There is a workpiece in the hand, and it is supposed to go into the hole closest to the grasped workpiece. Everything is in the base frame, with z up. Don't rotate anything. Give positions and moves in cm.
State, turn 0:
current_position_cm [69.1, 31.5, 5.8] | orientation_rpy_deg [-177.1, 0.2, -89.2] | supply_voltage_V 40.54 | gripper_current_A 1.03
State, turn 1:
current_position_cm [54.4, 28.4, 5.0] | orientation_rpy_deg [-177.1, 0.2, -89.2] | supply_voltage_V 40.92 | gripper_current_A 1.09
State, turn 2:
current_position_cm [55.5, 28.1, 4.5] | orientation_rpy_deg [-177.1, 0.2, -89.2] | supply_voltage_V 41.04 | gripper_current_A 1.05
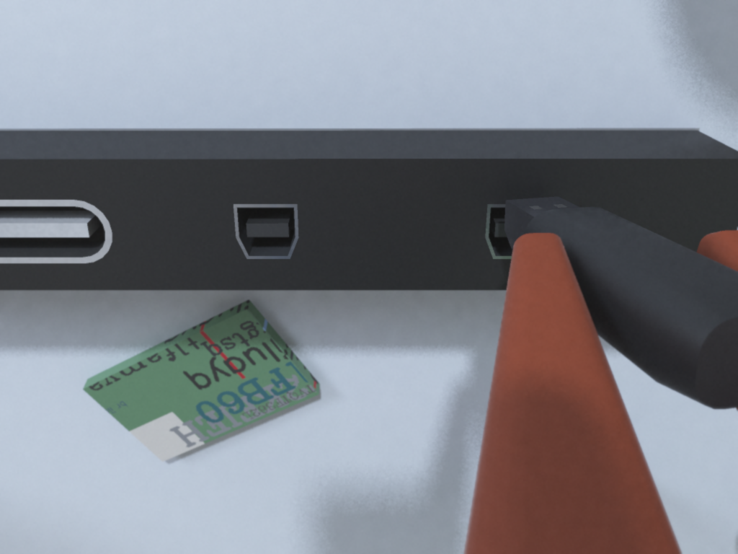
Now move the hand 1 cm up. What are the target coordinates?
[55.5, 28.1, 5.5]
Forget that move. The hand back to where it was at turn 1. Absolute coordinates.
[54.4, 28.4, 5.0]
